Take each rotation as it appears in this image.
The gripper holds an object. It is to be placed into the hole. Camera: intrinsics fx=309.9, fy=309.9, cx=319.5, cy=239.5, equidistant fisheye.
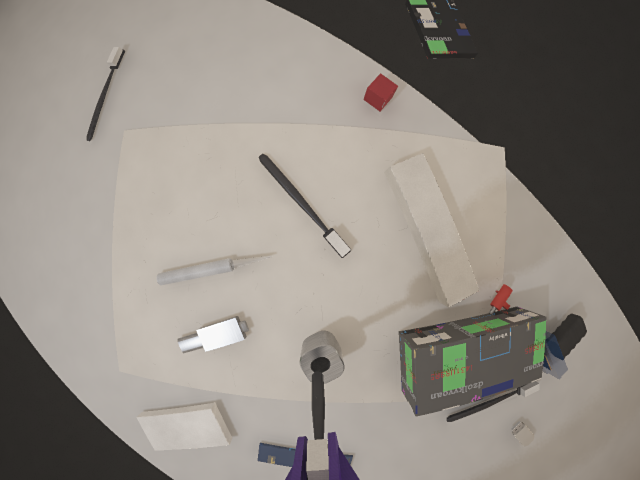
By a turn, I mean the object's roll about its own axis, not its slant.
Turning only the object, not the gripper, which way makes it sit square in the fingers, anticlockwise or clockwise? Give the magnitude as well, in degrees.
5 degrees anticlockwise
